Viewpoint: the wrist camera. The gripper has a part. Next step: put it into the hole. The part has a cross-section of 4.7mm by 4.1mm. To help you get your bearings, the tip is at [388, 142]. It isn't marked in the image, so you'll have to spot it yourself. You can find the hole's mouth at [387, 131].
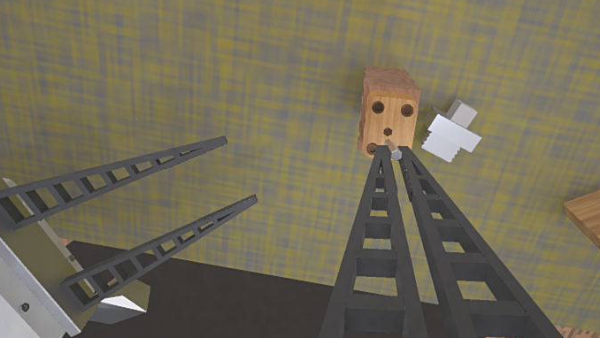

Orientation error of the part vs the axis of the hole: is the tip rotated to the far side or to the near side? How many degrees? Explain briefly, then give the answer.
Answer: Tip at [388, 142]
30 mm back along its center line: [395, 154]
If it were straight, that would be at [392, 171]
The difference has a component of 15.4 px to the near side
At about 2.23 px/mm, that's 15.4 / 2.23 = 6.9 mm
Its back end leans asin(6.9 / 30) = 13° that way, so its tip points to the far side
=> far side, 13°

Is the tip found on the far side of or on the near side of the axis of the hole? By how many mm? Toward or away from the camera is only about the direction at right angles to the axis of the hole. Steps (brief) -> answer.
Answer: Tip at [388, 142], hole at [387, 131]
Gap along the axis ≈ 7.4 mm
Pushed straight in, it lands at [387, 137]
Its miss has a component of 5.5 px to the far side
Scale that way ≈ 1.79 px/mm
Offset = 5.5 / 1.79 = 3.1 mm
=> far side, 3.1 mm

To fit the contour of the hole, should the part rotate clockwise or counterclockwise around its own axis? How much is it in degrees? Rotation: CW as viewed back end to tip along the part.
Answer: Unclear from this view: probably between 22° clockwise and 6° counterclockwise. I'd look again from closer, or from another side.

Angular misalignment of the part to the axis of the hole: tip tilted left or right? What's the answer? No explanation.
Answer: left

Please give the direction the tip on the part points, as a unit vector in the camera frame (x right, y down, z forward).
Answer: [0.01, -0.07, 1.00]
